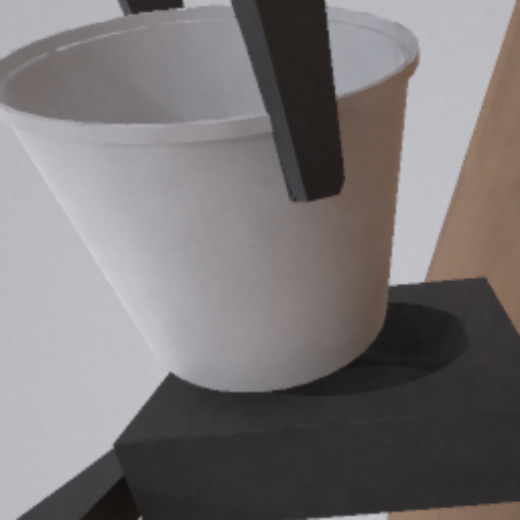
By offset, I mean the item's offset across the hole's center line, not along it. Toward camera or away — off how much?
5.2 mm toward the camera.

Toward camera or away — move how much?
5.2 mm away from the camera.

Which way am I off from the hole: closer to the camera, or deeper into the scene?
Closer to the camera.

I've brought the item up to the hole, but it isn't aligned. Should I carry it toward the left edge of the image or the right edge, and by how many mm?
The right edge, 18.4 mm

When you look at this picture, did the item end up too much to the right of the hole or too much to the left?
left

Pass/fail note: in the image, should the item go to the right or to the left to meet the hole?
To the right

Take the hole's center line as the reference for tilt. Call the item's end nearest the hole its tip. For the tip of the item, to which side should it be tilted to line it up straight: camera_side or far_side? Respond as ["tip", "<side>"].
["tip", "camera_side"]

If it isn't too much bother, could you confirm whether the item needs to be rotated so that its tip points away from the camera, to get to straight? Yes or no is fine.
No

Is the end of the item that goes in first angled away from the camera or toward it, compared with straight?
away
